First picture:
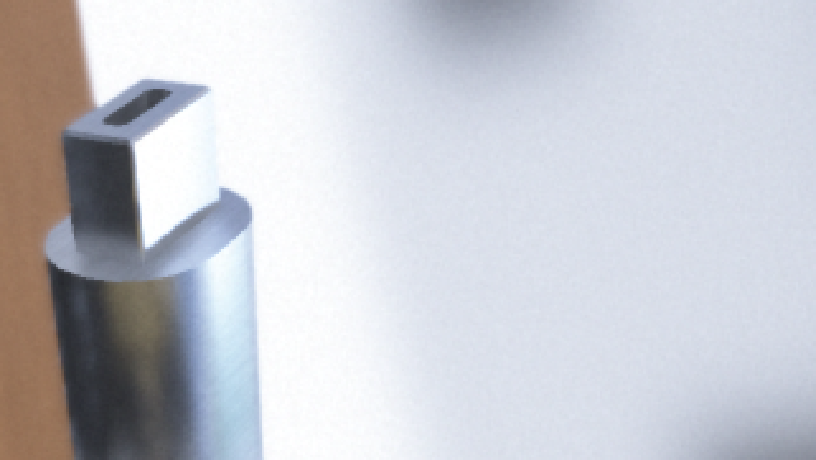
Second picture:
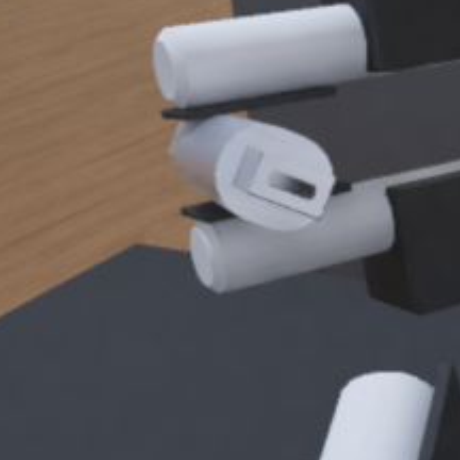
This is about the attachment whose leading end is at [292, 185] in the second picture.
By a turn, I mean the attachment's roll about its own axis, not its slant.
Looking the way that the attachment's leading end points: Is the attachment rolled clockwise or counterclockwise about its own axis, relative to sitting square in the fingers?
counterclockwise
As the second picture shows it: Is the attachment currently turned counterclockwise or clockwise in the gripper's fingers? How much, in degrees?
31° clockwise
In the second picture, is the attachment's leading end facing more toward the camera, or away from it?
toward
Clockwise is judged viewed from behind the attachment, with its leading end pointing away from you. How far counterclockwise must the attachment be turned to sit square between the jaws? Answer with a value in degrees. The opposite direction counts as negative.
-31
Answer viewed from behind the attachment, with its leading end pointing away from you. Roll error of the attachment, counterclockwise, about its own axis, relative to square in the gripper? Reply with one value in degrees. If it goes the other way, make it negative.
+31
